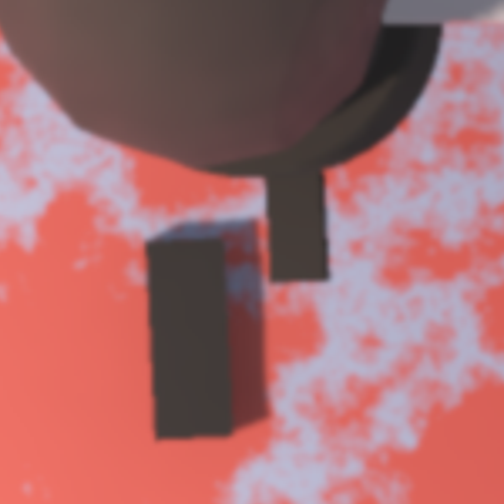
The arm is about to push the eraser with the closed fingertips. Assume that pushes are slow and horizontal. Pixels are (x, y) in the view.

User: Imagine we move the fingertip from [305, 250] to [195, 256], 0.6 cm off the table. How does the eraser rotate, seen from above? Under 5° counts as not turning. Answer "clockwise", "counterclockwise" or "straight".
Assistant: counterclockwise
